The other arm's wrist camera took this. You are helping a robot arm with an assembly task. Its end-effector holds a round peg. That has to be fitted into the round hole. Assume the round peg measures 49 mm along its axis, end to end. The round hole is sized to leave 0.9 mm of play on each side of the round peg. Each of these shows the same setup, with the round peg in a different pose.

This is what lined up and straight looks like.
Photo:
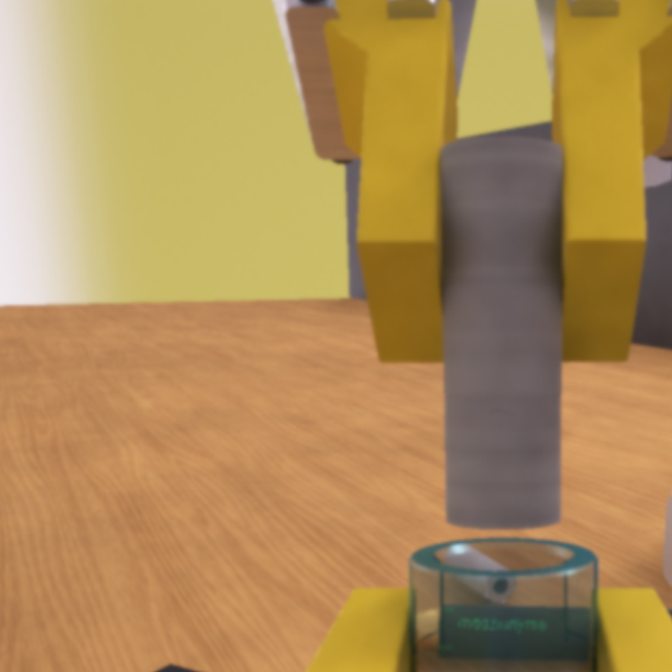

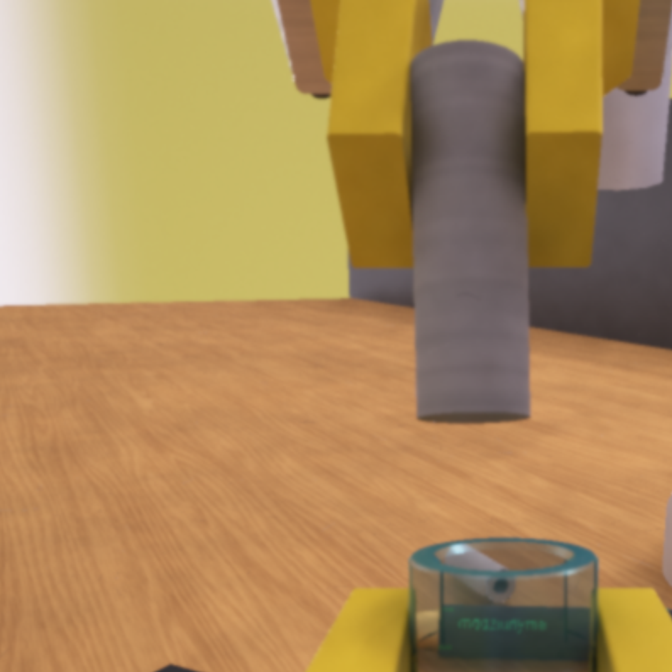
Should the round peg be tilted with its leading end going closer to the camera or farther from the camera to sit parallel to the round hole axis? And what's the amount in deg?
10 degrees farther
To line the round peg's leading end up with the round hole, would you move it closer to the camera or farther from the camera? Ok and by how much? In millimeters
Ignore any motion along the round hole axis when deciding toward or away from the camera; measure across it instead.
3.0 mm closer
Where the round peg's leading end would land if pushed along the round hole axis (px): (474, 550)
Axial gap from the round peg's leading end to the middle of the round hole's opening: 18.8 mm

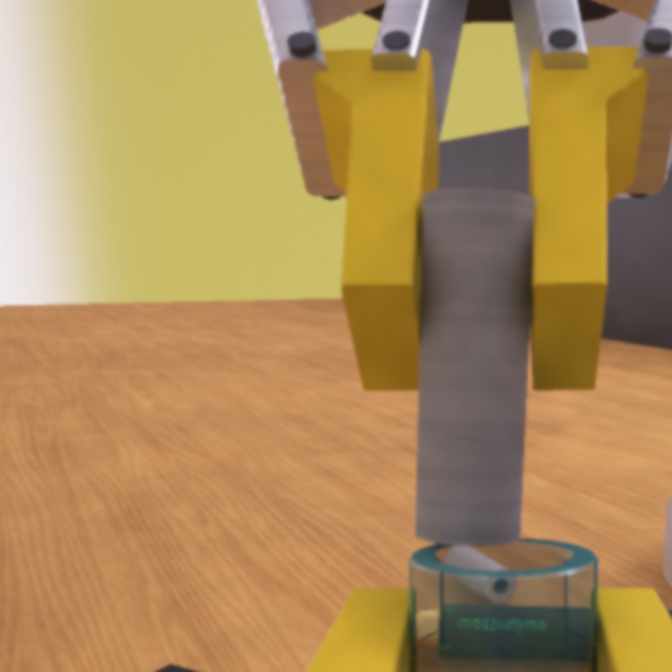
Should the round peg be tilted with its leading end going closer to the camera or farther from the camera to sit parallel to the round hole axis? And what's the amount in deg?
0 degrees
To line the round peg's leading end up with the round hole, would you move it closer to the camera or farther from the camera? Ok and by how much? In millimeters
10.4 mm closer
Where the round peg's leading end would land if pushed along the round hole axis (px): (467, 540)
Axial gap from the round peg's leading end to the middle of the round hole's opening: 0.8 mm

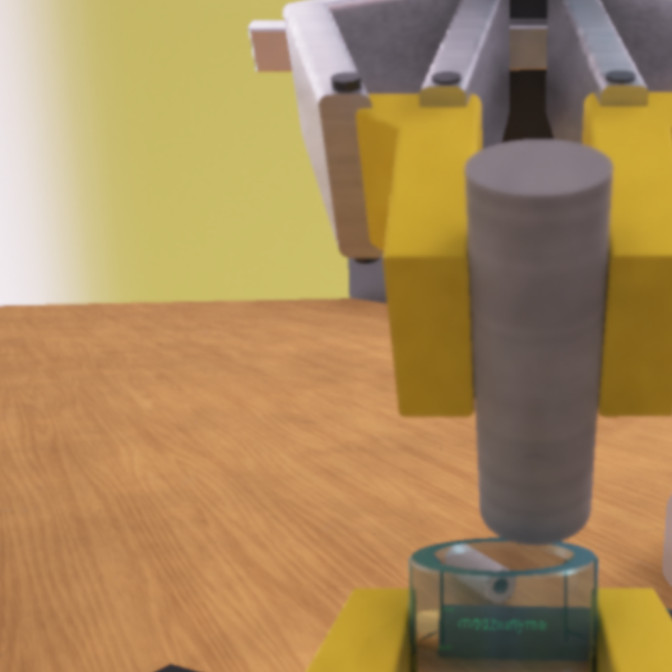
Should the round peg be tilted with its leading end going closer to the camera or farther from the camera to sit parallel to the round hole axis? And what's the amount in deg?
32 degrees closer
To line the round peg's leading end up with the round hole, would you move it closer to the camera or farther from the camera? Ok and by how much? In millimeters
3.9 mm closer
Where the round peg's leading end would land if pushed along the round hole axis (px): (535, 549)
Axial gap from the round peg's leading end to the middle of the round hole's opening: 6.1 mm
